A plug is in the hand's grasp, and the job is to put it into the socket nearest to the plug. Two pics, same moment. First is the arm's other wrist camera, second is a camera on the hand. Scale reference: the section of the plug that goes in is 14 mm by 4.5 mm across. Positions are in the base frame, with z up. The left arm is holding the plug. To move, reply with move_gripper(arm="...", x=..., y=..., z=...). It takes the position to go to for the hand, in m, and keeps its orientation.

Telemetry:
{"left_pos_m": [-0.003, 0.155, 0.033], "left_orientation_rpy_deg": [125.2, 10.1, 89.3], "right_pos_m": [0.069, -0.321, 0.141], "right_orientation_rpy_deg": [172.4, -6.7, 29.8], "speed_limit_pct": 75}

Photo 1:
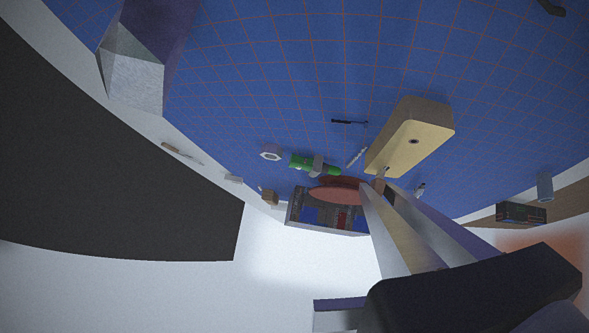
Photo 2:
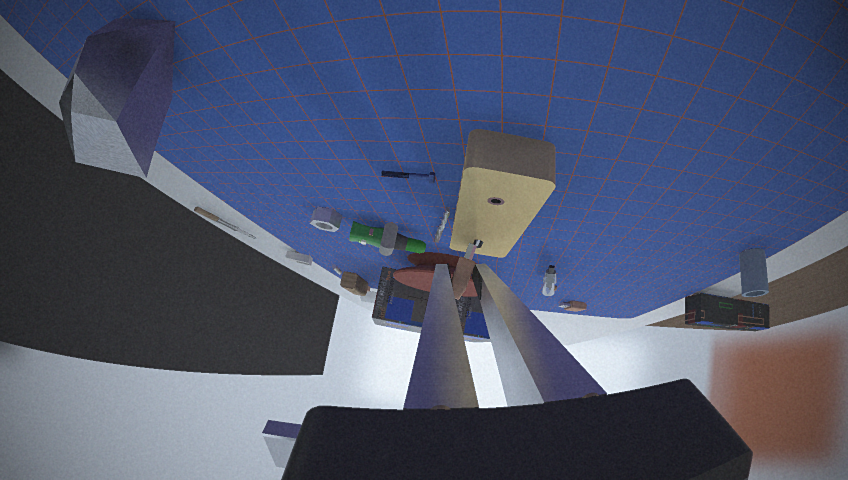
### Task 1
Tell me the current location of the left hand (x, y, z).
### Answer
[-0.003, 0.155, 0.033]
